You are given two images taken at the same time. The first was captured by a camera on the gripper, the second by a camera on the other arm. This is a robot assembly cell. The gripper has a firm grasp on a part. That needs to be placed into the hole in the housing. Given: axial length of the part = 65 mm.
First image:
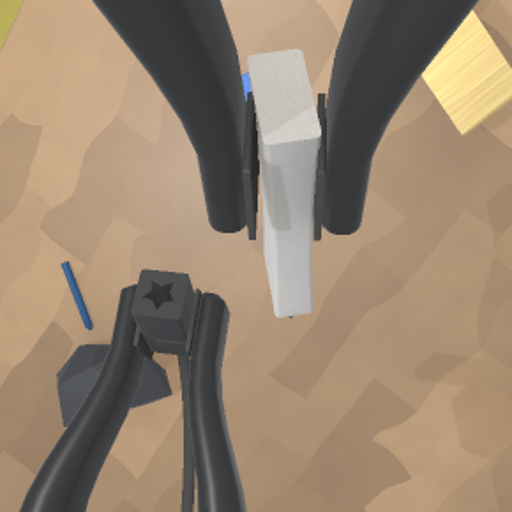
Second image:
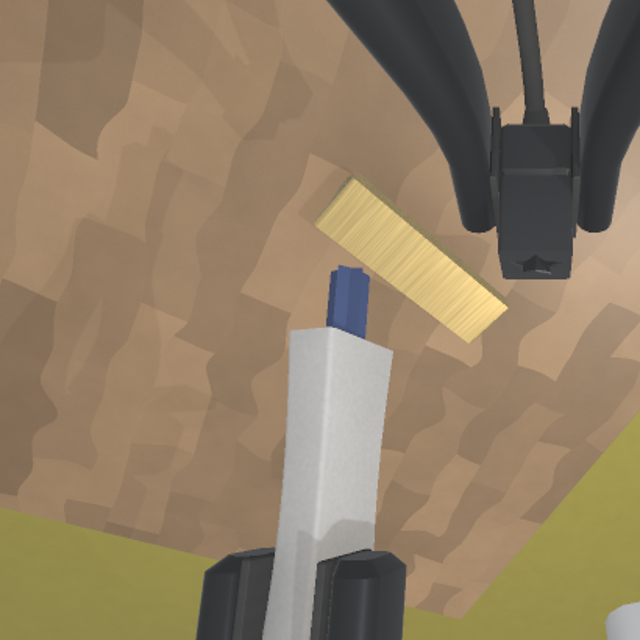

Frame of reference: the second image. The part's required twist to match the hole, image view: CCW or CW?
CW
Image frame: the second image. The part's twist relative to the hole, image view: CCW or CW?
CCW
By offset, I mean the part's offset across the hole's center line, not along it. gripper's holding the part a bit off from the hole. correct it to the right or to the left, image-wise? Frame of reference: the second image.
to the right
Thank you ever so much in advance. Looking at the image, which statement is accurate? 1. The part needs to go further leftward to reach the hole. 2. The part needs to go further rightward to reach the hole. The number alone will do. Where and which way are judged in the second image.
2
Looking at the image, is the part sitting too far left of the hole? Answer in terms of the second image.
Yes
